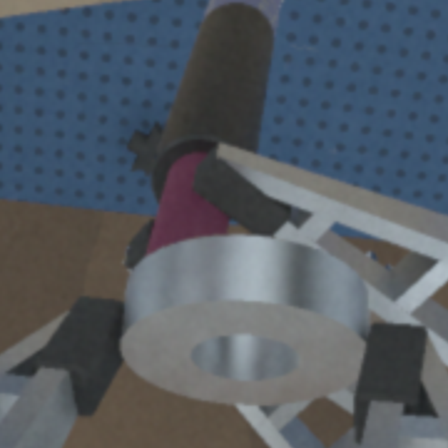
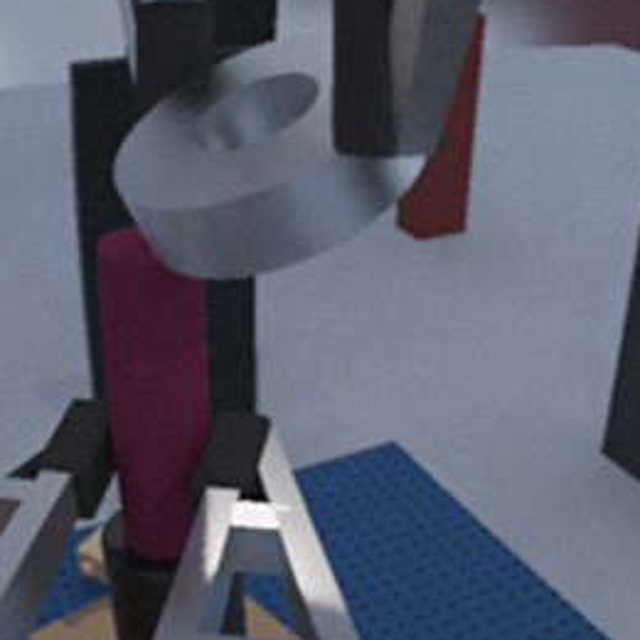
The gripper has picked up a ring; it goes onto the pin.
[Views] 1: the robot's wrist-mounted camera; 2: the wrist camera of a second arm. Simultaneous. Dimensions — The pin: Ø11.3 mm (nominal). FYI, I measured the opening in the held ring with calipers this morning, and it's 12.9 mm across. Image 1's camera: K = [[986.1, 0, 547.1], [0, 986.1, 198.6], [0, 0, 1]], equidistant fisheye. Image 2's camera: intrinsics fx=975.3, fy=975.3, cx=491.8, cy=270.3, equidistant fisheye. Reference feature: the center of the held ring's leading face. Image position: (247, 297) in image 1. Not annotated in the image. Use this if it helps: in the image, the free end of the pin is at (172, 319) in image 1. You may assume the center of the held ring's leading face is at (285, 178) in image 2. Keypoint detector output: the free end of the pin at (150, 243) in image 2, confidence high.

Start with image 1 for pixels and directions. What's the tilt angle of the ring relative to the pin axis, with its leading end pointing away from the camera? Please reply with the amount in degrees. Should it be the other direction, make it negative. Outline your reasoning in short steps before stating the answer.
If it were straight, the ring would be seen about 36° from end-on
It's seen about 62° from end-on
Its rear end leans 62 - 36 = 26° farther from the camera, so its leading end points closer to the camera
Answer: -26
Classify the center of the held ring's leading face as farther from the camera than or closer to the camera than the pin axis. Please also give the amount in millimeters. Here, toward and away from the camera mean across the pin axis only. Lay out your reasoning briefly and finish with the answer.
Image 1: leading end at (247, 297), pin at (172, 319)
Image 2: leading end at (285, 178), pin at (150, 243)
Let g be the gap along the axis, d the offset away from image 1's camera, and s the offset to the right in image 1
s ≈ 9.1 mm
In image 1 it looks -4.4 mm out along the axis: 0.61 g + 0.79 d - 0.04 s = -4.4
In image 2 it looks 5.8 mm out along the axis: 0.94 g - 0.08 d - 0.34 s = 5.8
Solving: g = 8.5 mm, d = -11.6 mm
Answer: 11.6 mm closer
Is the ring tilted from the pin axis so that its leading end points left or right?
Left
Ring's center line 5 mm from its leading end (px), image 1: (246, 334)
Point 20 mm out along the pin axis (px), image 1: (153, 421)
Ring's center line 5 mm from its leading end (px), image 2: (266, 136)
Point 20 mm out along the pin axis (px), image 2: (147, 51)
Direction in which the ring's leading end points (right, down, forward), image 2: [0.24, 0.74, 0.63]
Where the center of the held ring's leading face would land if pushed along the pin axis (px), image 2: (284, 259)
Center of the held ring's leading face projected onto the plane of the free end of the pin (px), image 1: (251, 258)
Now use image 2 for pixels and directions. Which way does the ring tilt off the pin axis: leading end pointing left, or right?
Right
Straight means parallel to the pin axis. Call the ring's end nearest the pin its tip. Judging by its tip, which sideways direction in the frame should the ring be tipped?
Left
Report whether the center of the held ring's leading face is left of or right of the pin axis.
Right
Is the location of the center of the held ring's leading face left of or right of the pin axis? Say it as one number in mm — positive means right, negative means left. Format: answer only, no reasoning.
13.8
